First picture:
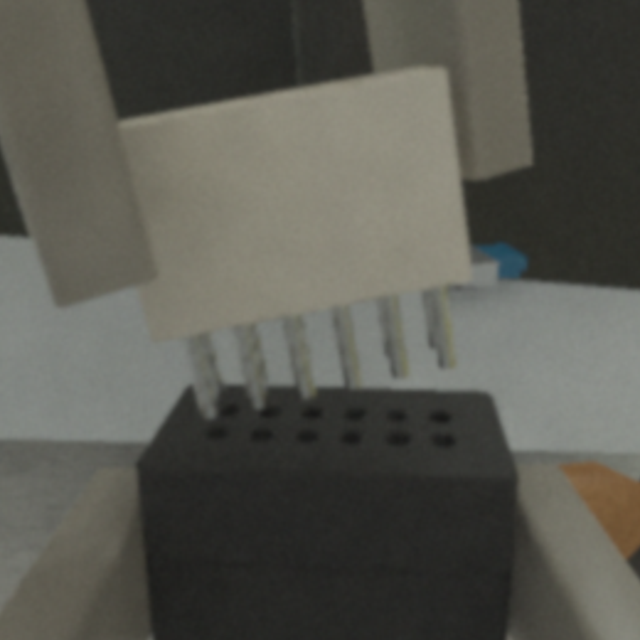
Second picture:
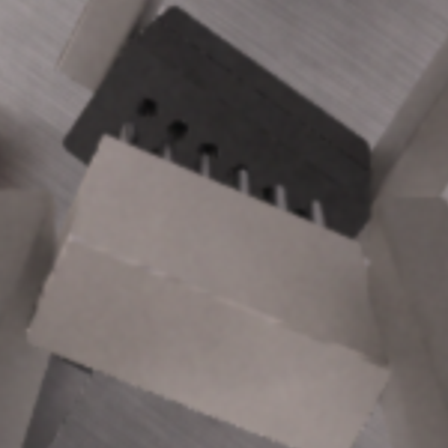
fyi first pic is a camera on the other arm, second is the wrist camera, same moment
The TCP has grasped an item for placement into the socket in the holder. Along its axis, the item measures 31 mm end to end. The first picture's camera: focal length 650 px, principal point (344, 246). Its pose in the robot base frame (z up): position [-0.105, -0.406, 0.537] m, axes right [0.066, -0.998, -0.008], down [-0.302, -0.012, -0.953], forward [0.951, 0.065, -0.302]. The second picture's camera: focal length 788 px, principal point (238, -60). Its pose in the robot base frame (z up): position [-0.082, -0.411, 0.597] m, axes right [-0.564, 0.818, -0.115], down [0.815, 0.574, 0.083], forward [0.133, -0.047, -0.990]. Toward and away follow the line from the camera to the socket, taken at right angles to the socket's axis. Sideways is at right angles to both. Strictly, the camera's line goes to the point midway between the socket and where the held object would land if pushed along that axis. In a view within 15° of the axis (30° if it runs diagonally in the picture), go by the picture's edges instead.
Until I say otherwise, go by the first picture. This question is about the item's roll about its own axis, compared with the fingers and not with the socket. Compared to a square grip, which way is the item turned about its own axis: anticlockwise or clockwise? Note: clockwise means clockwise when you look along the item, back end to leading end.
Clockwise
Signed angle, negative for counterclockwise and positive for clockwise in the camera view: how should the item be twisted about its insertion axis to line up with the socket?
9°
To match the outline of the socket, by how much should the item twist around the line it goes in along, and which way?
Clockwise, 9°.
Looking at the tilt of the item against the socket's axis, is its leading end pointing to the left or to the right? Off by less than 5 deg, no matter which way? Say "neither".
Right
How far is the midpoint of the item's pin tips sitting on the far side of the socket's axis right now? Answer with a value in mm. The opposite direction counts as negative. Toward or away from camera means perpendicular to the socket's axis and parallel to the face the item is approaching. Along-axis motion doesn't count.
-2.5
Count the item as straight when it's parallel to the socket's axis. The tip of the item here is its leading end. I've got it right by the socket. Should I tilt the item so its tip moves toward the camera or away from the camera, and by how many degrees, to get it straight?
Tip toward the camera, 2°
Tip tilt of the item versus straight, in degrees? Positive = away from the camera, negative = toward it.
+2°
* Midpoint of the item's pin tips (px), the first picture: (328, 377)
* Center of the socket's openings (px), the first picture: (331, 423)
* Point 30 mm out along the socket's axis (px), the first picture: (328, 164)
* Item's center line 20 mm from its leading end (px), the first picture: (293, 201)
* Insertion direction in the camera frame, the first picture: [0.00, 0.97, 0.25]
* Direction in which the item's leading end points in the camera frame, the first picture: [0.17, 0.94, 0.28]
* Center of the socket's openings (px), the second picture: (213, 178)
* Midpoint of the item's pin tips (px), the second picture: (214, 186)
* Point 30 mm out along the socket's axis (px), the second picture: (159, 307)
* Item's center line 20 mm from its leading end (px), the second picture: (211, 283)
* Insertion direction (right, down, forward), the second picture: [0.15, -0.12, 0.98]
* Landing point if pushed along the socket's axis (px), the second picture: (223, 164)
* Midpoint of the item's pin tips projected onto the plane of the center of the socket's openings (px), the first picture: (329, 435)
